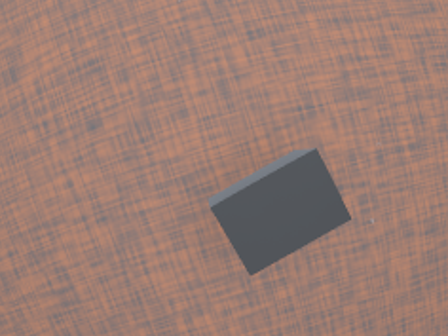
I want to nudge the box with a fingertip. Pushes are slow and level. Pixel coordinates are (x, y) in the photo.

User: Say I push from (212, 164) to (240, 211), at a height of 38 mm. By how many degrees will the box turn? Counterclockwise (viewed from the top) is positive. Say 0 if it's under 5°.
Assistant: 22
